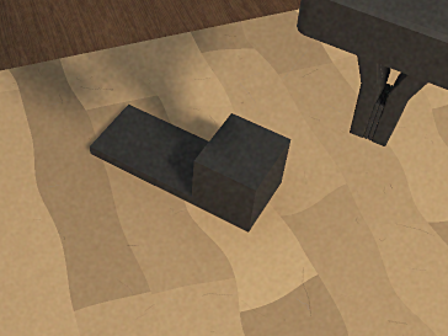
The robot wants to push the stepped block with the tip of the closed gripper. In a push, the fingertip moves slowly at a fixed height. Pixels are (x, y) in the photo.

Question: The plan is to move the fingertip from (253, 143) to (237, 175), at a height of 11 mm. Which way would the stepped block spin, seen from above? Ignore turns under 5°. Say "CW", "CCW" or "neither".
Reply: CW
